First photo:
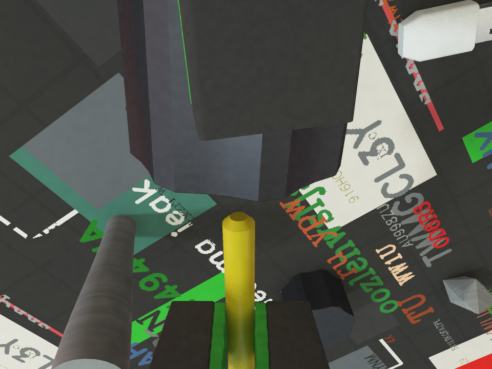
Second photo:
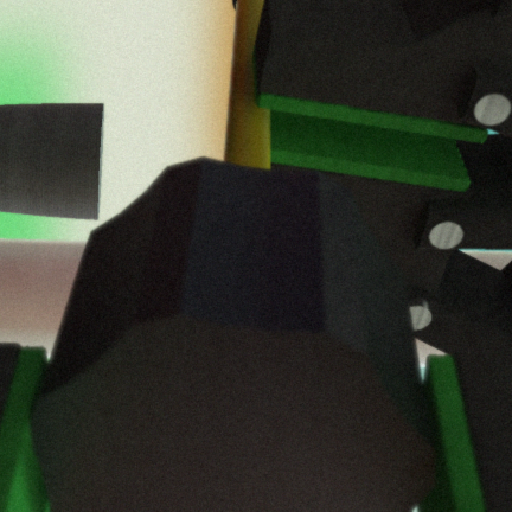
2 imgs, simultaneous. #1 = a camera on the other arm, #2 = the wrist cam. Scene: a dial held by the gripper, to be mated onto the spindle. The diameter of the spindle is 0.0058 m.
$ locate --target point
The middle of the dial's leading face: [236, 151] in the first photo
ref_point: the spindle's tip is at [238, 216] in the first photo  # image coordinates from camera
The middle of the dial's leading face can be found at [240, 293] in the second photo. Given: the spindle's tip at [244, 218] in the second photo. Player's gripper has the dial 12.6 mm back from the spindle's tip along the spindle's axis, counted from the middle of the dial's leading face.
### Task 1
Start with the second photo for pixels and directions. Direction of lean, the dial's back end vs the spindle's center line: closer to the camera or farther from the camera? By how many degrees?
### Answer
Closer, 3 deg

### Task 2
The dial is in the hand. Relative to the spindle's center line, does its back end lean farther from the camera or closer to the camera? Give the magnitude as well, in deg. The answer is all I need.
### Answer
Closer, 3 deg

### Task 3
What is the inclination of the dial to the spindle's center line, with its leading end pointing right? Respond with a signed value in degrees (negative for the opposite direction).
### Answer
1
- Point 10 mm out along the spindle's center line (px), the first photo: [237, 165]
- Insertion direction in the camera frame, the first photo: [0.01, 0.87, 0.49]
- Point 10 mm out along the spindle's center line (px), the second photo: [241, 275]
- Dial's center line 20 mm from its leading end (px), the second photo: [230, 441]
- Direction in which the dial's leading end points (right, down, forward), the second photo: [0.05, -0.44, 0.90]
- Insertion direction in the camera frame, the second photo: [0.03, -0.49, 0.87]
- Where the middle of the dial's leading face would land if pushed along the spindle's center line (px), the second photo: [244, 219]
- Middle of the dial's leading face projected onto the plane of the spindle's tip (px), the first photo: [237, 216]
